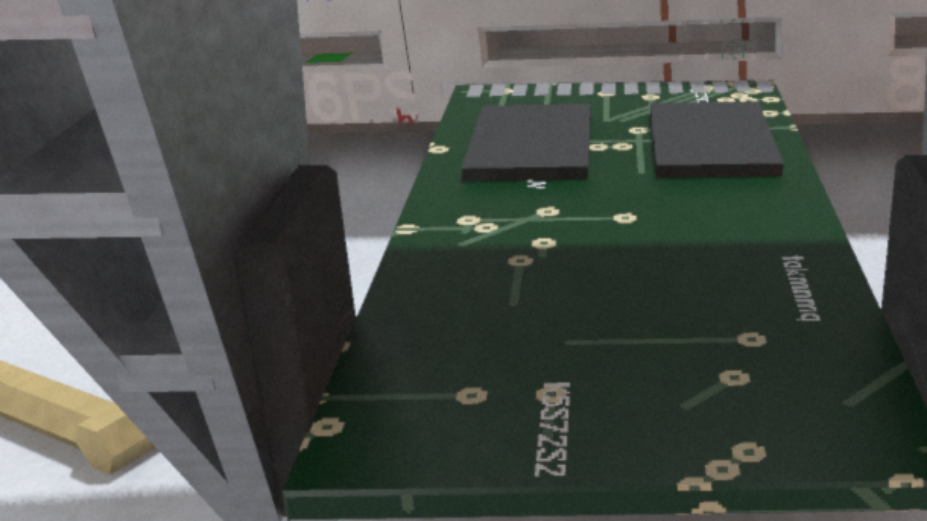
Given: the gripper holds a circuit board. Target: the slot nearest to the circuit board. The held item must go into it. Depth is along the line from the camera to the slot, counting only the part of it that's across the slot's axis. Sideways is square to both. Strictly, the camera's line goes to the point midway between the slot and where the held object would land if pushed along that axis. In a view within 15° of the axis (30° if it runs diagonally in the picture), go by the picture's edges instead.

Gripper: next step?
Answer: Tilt the circuit board's back end 8° left and 4° to the far side, pivoting on its tip. Turn it 3° counterclockwise, as seen from its back end. Move the circuit board 1.1 mm left. Then guide it straight in.
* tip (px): [614, 90]
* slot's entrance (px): [627, 43]
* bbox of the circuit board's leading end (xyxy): [456, 79, 773, 101]
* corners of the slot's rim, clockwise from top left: [483, 32], [775, 23], [775, 53], [487, 62]
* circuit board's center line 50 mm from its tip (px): [619, 363]
